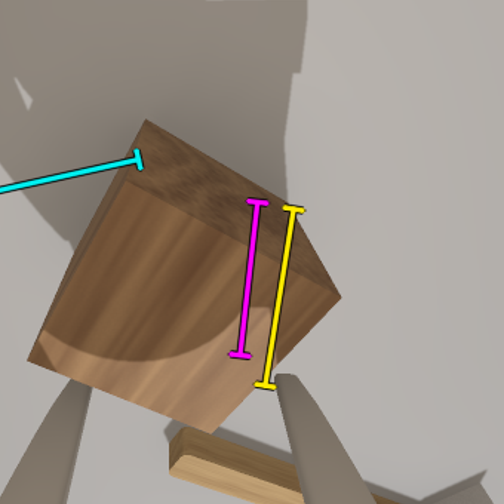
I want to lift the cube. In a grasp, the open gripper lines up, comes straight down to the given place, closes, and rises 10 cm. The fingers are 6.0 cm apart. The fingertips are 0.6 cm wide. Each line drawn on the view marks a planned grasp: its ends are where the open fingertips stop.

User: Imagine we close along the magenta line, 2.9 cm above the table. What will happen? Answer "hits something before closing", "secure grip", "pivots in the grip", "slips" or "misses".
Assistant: slips
